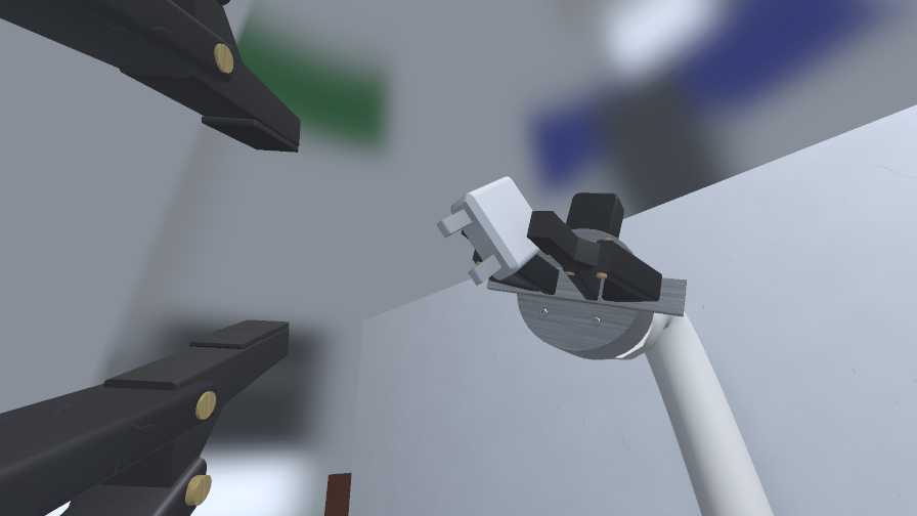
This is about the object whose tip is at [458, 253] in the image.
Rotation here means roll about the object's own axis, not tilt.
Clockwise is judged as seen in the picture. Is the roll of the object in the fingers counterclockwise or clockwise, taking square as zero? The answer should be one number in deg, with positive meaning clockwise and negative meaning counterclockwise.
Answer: -30
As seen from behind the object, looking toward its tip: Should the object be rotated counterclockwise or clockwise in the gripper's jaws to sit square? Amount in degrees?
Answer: 30° counterclockwise
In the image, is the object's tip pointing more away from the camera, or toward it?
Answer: Toward
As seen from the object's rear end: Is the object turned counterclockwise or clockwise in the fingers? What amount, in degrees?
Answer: 30° clockwise
